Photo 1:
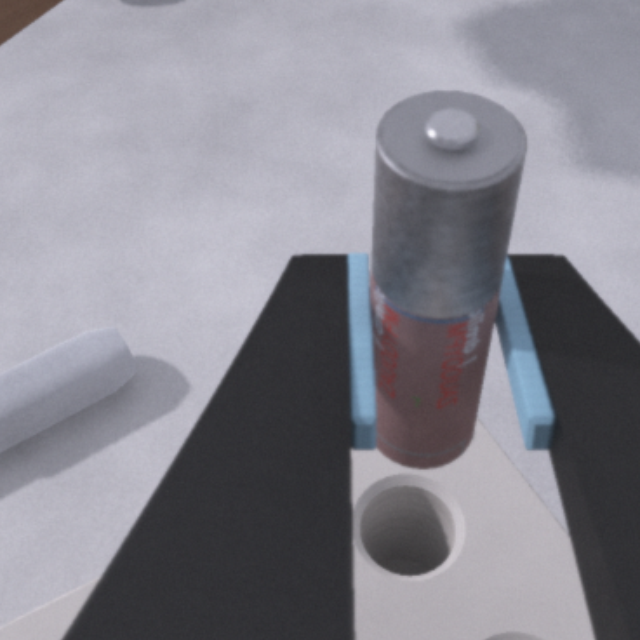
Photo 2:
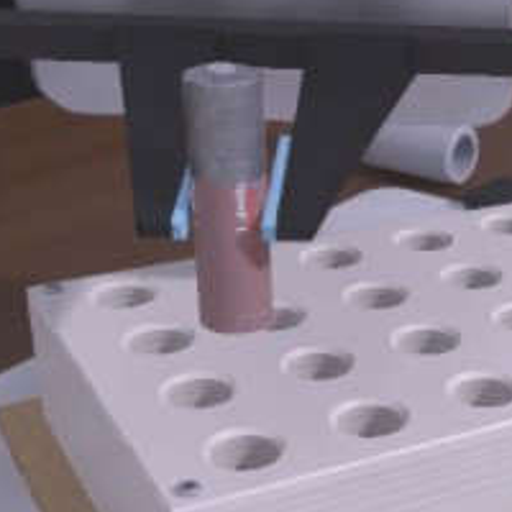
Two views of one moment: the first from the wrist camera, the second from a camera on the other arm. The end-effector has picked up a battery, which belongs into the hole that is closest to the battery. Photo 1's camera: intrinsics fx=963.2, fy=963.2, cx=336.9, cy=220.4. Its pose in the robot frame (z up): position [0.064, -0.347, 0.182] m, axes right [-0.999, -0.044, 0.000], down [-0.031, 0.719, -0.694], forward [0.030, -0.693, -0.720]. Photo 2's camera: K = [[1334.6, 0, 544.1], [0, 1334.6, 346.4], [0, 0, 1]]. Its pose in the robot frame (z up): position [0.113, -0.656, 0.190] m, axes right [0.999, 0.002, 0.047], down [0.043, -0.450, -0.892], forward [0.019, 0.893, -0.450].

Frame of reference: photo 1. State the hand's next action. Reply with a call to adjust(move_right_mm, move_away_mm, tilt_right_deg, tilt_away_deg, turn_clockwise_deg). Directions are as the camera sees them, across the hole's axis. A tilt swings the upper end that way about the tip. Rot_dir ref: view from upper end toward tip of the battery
adjust(0.0, 0.3, 0, 0, 0)
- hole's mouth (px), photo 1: (408, 525)
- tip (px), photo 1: (420, 422)
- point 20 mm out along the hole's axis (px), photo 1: (415, 458)
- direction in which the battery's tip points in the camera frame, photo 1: [0.00, 0.69, 0.72]
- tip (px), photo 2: (236, 319)
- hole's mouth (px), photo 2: (244, 448)
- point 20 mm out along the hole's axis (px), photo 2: (239, 363)
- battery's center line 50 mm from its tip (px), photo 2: (222, 72)
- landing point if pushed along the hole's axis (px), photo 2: (244, 447)
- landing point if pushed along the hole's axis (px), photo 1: (408, 526)
